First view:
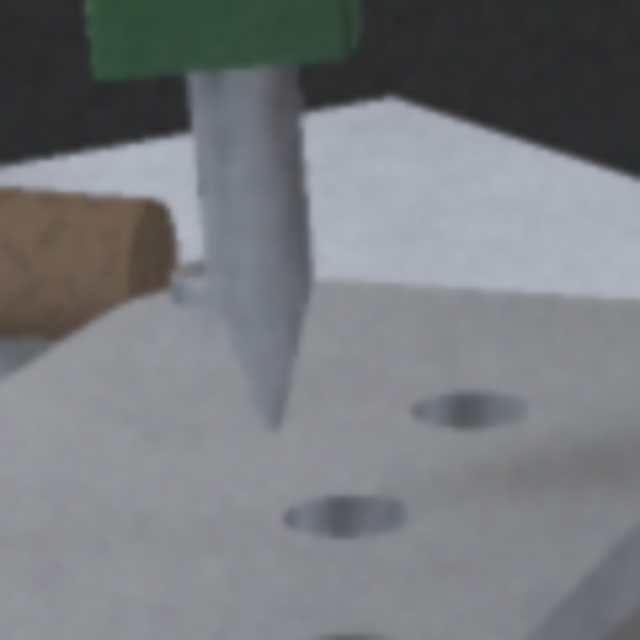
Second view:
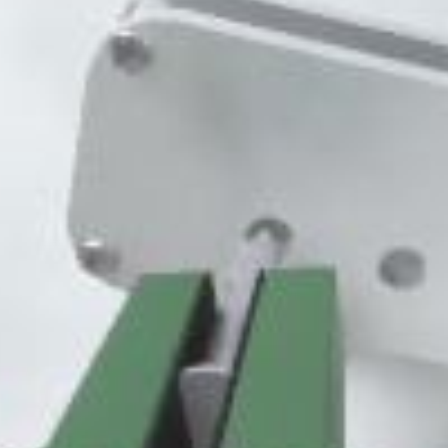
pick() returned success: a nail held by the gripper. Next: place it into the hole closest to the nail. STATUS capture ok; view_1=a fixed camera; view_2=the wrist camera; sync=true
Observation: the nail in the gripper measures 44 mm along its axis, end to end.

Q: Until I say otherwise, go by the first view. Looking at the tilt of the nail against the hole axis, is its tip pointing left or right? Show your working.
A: Tip at (273, 429)
10 mm back along its center line: (257, 249)
If it were straight, that would be at (268, 248)
The difference has a component of 10.2 px left
At about 19.31 px/mm, that's 10.2 / 19.31 = 0.5 mm
Its tail end leans asin(0.5 / 10) = 3° that way, so its tip points right
Final answer: Right
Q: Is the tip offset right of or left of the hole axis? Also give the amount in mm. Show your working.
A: Tip at (273, 429), hole at (348, 516)
Gap along the axis ≈ 4.8 mm
Pushed straight in, it lands at (275, 513)
Its miss has a component of 72.7 px left
Scale that way ≈ 18.94 px/mm
Offset = 72.7 / 18.94 = 3.8 mm
Final answer: 3.8 mm left
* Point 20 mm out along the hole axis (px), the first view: (340, 151)
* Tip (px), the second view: (266, 231)
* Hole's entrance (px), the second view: (269, 239)
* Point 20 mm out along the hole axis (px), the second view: (253, 317)
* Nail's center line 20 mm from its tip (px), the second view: (245, 304)
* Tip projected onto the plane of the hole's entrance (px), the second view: (270, 214)
